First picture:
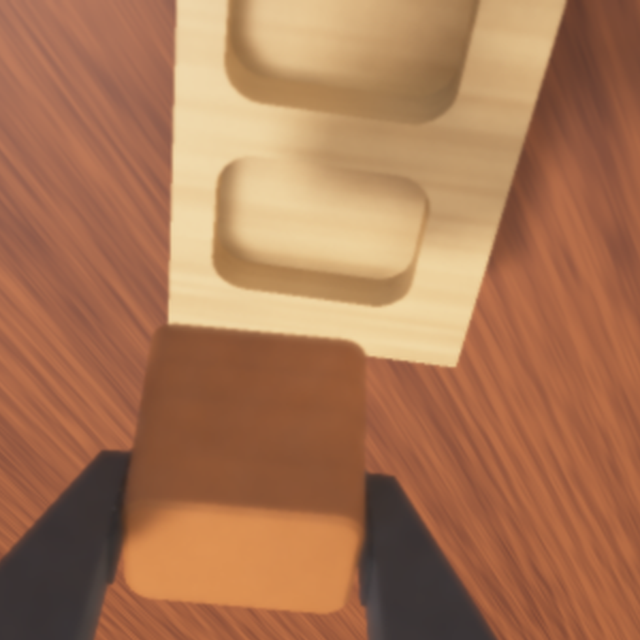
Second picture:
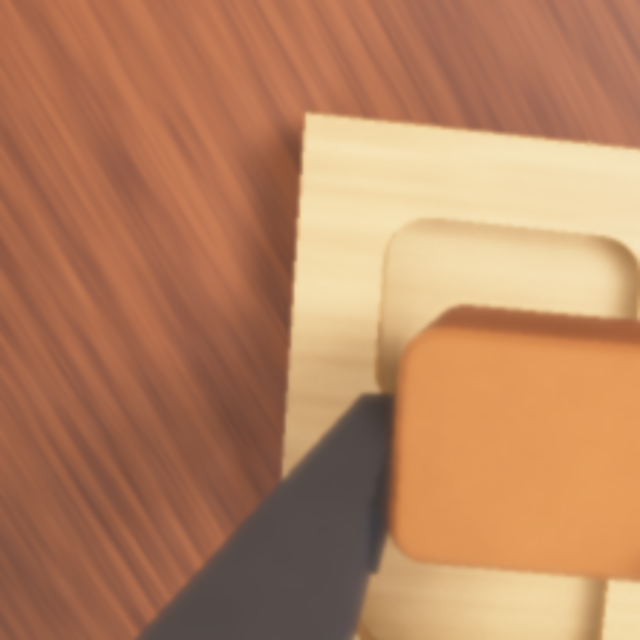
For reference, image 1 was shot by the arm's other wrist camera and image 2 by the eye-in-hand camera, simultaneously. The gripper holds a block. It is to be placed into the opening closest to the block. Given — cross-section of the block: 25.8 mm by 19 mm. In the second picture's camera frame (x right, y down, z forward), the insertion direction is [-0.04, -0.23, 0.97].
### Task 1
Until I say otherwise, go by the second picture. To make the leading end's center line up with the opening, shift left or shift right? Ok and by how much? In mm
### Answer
Left, 5.2 mm
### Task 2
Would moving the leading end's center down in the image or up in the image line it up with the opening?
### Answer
Up
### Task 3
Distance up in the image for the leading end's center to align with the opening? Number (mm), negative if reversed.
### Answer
3.6
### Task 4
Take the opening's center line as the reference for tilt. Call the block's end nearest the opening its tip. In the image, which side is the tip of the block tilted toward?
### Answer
Right
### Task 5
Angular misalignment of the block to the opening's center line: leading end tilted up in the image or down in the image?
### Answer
Down
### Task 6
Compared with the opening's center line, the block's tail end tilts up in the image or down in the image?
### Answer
Up
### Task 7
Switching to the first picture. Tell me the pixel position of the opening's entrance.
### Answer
(317,235)
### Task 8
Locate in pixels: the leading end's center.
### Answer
(255,382)
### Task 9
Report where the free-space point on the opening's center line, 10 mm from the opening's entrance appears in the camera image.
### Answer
(312,279)
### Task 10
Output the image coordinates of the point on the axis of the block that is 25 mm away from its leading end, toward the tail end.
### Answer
(241,547)
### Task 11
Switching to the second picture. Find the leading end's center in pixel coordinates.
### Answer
(560,411)
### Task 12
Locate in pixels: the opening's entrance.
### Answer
(508,327)
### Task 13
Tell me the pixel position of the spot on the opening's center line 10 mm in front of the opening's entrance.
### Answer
(508,339)
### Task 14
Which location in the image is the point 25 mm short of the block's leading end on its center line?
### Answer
(557,455)
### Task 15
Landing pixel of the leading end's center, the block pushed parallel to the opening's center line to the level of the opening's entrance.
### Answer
(552,356)
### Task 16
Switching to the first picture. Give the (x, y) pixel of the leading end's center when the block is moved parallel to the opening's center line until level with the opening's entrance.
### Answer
(281,213)
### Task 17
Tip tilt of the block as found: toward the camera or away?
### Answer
As found, the tip is tilted 2° toward the camera.
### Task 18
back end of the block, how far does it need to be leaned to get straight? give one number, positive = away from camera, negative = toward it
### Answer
-2°
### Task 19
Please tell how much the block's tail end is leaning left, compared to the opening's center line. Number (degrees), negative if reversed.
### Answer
-3
